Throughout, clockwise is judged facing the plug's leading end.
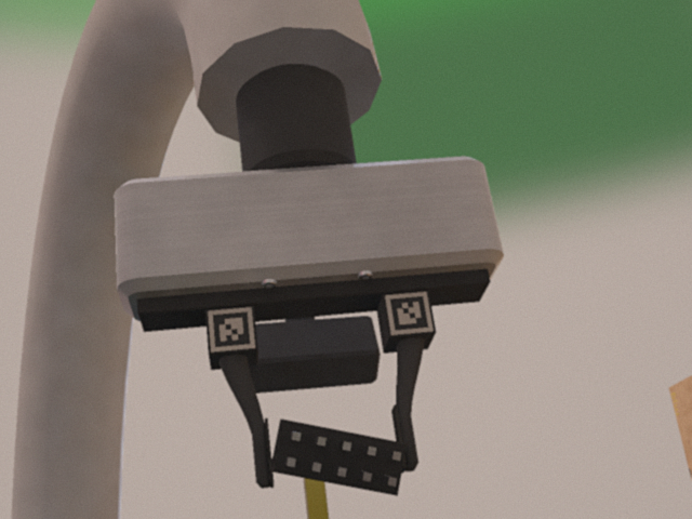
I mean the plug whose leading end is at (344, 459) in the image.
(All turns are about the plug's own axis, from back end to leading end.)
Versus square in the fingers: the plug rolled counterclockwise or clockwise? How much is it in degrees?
17 degrees clockwise
